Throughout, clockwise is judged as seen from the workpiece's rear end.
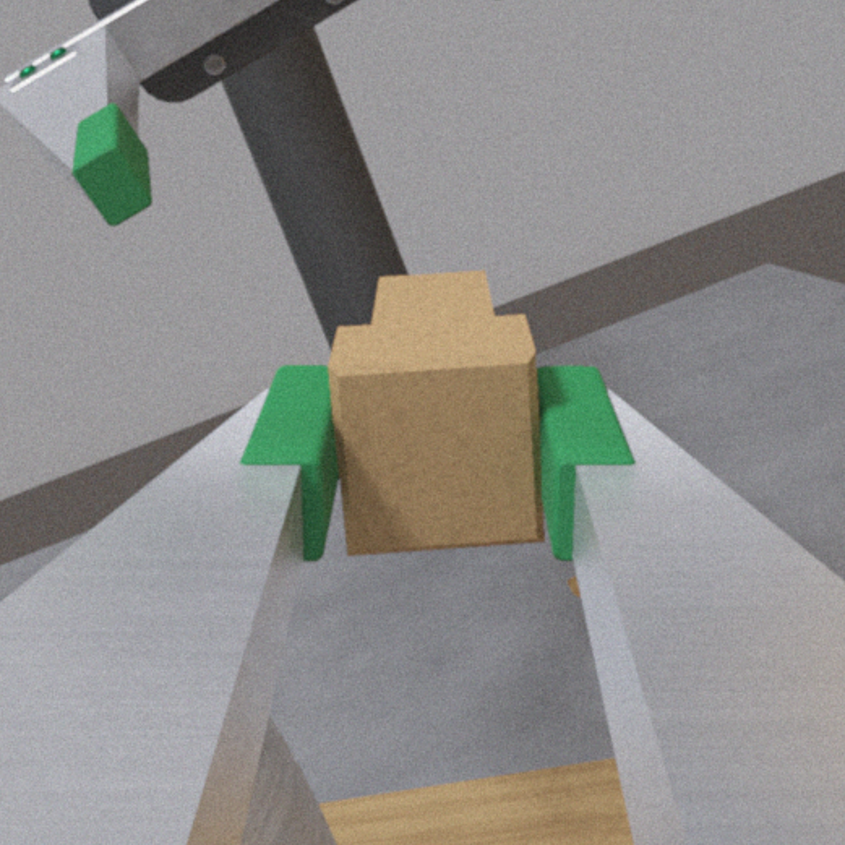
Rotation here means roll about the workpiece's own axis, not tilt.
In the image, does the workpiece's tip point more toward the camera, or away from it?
away
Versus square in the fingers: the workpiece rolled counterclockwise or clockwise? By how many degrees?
4° counterclockwise
